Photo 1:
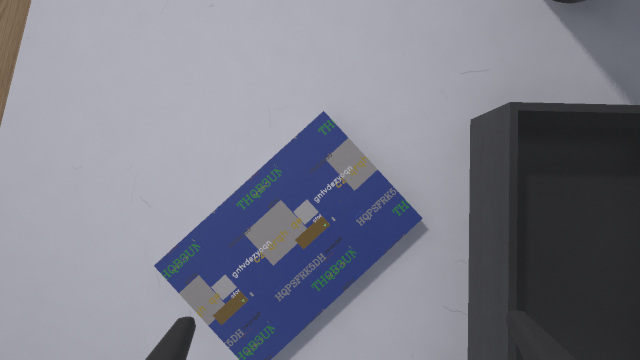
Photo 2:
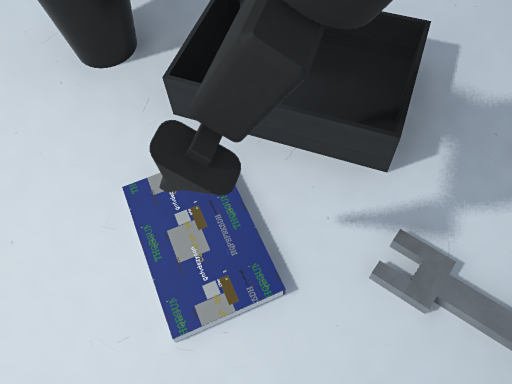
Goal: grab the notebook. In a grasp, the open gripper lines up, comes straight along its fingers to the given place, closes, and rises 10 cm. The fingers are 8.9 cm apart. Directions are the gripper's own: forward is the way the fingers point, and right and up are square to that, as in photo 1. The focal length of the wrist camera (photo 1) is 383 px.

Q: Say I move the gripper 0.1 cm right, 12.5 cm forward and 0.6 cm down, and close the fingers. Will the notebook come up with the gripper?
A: No

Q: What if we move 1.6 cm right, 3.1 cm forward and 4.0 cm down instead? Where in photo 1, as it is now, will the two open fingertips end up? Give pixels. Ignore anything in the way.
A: (271, 329) and (489, 325)

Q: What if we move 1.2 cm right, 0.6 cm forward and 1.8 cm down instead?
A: (246, 345) and (521, 340)
